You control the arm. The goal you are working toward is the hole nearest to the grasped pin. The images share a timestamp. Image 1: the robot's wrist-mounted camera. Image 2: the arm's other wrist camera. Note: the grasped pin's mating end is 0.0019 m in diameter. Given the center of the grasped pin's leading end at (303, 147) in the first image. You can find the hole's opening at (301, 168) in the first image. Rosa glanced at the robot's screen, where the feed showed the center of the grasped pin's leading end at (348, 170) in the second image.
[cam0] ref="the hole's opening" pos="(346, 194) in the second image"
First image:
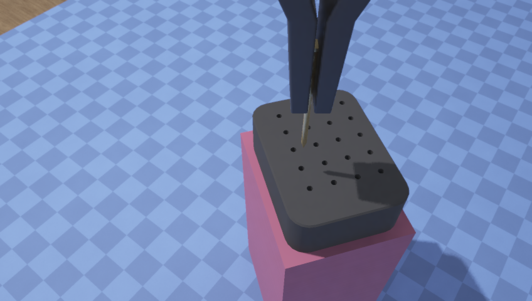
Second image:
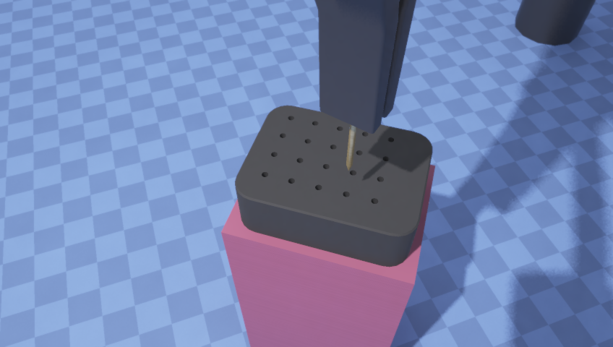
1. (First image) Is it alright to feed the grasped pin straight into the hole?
Yes. It's lined up and straight, so guide it straight in.
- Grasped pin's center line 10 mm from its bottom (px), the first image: (305, 127)
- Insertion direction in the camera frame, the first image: [0.00, 0.63, 0.78]
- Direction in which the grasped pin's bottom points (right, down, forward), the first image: [0.00, 0.63, 0.78]
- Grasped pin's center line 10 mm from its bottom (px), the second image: (351, 147)
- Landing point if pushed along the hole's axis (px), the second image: (346, 194)
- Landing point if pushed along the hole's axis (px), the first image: (301, 168)
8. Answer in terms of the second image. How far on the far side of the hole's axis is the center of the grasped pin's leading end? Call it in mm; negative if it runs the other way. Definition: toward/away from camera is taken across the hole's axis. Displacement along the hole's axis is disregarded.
0.0
